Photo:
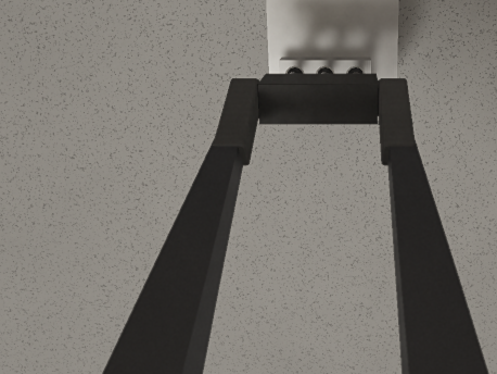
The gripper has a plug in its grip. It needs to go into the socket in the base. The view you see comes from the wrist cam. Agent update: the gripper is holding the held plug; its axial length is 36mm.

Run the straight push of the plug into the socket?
Yes. It's lined up and straight, so slide it straight in.
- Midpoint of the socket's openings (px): [325, 75]
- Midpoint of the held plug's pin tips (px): [324, 78]
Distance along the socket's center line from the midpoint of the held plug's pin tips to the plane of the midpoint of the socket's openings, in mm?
Unclear when looking along the axis: roughly 0 to 9 mm. A look from the side would help.
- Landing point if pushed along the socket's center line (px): [325, 74]
